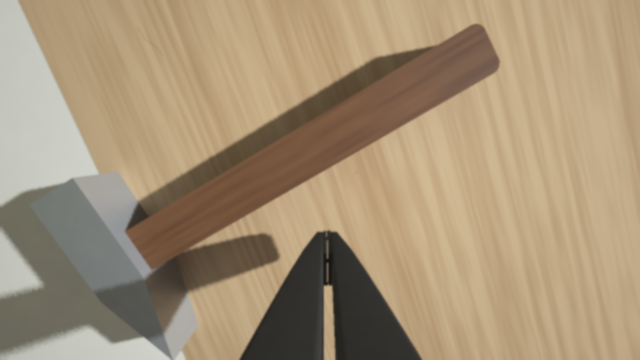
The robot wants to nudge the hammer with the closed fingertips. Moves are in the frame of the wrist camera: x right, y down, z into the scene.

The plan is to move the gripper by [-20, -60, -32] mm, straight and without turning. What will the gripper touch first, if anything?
Nothing

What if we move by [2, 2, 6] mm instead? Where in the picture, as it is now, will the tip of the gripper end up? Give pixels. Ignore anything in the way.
[331, 245]

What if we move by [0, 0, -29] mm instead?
[330, 264]
